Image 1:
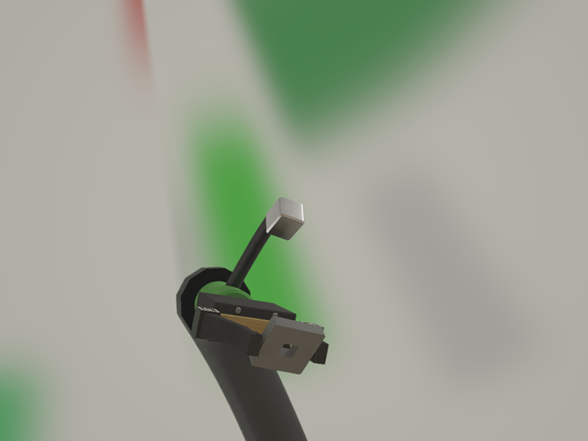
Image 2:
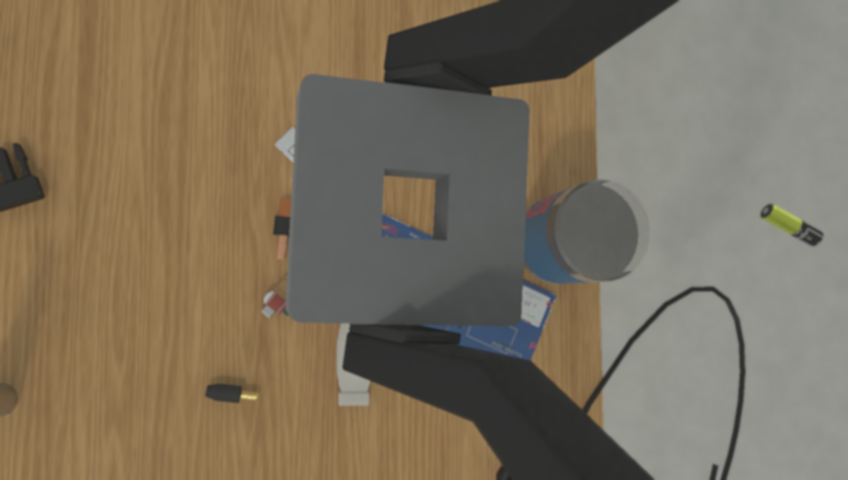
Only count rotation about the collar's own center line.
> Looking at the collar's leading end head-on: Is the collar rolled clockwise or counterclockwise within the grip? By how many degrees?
clockwise, 5 degrees

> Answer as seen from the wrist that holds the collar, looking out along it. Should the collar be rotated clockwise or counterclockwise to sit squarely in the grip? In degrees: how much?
clockwise, 5 degrees

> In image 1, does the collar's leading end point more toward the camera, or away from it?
toward
